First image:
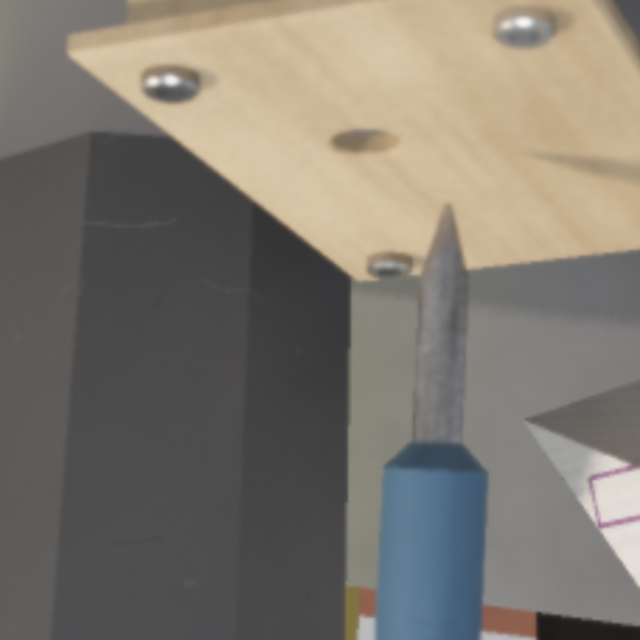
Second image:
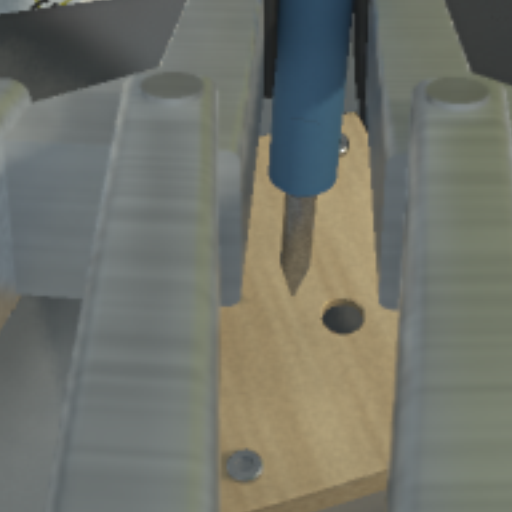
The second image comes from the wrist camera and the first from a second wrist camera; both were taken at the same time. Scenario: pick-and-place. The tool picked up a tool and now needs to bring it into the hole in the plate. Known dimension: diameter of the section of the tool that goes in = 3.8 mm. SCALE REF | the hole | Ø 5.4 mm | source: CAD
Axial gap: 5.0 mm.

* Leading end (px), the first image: [448, 204]
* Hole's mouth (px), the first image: [366, 143]
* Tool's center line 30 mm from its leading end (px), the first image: [429, 603]
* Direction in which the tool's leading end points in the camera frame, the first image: [0.05, -0.98, 0.19]
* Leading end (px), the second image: [292, 294]
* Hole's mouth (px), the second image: [342, 315]
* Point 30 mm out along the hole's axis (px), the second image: [351, 180]
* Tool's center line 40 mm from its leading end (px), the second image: [313, 34]
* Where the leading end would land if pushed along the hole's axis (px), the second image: [292, 314]
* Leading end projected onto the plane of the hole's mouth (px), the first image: [447, 144]
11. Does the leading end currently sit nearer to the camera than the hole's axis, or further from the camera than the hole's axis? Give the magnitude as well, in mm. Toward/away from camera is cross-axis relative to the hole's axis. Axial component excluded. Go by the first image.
0.0 mm
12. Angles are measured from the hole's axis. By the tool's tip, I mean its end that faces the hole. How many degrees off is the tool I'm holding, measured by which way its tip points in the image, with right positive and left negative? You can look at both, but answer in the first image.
3°
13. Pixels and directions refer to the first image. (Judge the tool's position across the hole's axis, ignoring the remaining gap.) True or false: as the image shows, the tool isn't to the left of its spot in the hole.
True
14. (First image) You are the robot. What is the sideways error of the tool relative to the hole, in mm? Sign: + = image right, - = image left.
+6.4 mm
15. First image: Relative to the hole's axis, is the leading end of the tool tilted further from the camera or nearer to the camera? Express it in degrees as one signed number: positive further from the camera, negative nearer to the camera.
-13
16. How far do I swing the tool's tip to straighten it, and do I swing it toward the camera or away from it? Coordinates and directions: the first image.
13°, away from the camera
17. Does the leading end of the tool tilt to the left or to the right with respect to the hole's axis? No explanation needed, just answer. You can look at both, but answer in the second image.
Left
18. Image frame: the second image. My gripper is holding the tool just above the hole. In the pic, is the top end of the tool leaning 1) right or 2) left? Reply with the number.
1
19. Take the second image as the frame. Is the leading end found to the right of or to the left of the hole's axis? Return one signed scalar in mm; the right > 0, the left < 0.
-6.4
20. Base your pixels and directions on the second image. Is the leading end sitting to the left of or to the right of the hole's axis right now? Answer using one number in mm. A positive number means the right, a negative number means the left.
-6.4
